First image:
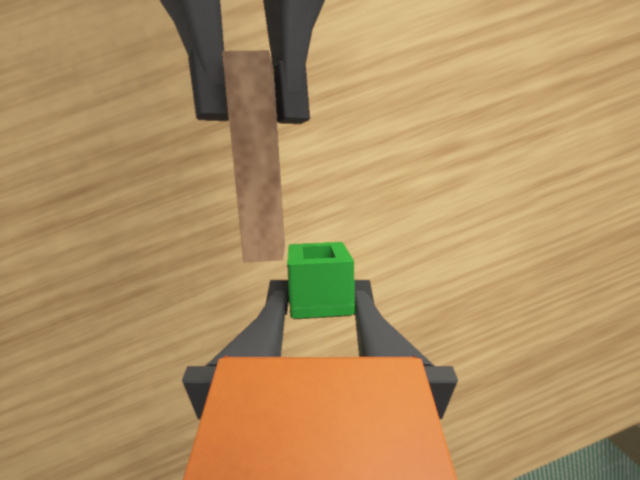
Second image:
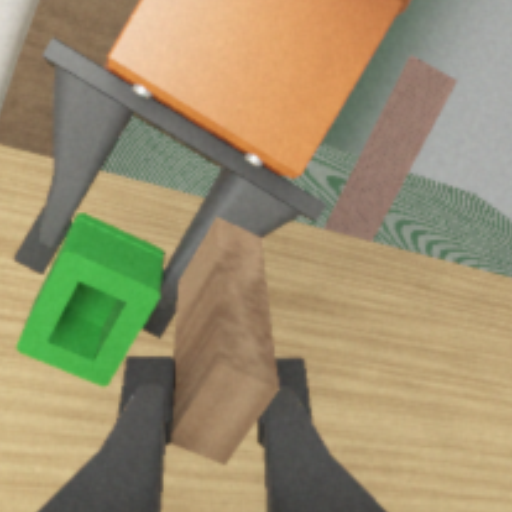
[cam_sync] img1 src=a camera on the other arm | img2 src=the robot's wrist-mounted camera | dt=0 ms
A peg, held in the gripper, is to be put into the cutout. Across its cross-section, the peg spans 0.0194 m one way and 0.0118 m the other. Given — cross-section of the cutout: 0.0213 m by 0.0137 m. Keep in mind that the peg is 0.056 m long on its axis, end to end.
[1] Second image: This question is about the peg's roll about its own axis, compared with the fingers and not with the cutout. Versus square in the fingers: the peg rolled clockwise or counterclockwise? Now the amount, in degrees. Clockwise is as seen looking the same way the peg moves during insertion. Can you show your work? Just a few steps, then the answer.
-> Across its tip, its midline runs from (197, 249) to (241, 269)
Square in the fingers, that would run from (194, 259) to (244, 260)
So it's rolled about 27° clockwise
Answer: clockwise, 27°

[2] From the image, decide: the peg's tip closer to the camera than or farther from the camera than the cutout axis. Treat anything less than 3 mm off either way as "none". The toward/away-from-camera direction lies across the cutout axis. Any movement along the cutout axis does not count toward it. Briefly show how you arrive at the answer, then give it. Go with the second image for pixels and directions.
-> The second image: tip at (219, 259), cutout at (86, 322)
The first image: tip at (266, 252), cutout at (318, 251)
Let g be the gap along the axis, d the offset away from the second image's camera, and s the offset to the right in the second image
s ≈ 30.4 mm
In the second image it looks -21.9 mm out along the axis: 0.56 g + 0.82 d - 0.1 s = -21.9
In the first image it looks 0.2 mm out along the axis: 0.96 g + 0.25 d - 0.1 s = 0.2
Solving: g = 11.4 mm, d = -30.8 mm
Answer: closer
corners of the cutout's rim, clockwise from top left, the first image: (302, 246), (330, 245), (336, 257), (303, 259)
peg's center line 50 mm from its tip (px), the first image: (252, 86)
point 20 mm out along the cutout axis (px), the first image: (316, 207)
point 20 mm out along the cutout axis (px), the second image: (73, 367)
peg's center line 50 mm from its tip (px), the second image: (221, 393)
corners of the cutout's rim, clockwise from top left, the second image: (78, 280), (127, 302), (93, 361), (46, 341)
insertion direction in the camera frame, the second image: [0.00, -0.45, 0.89]
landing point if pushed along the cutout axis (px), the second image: (219, 238)
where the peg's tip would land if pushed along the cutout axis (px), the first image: (268, 285)
